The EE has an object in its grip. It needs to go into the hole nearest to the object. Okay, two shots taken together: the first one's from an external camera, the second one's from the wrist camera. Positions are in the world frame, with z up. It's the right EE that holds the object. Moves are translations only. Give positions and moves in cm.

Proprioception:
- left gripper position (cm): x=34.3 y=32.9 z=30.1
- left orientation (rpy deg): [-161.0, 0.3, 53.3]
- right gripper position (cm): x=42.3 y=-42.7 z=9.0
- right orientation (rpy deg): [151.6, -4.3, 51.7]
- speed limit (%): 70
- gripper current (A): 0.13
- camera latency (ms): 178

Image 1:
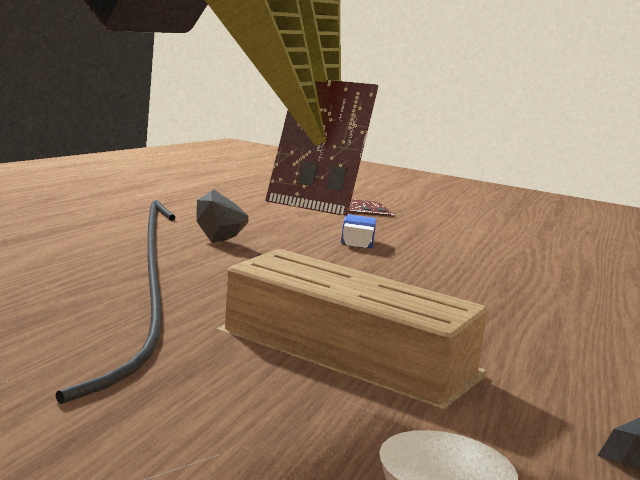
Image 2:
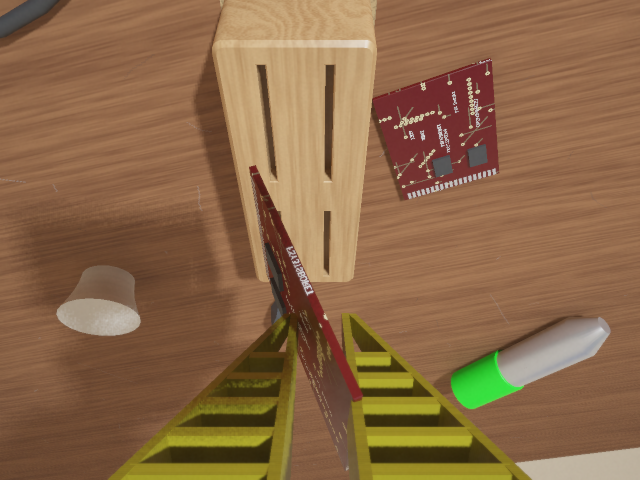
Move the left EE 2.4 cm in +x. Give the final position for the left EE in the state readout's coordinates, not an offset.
x=36.7 y=32.9 z=30.1
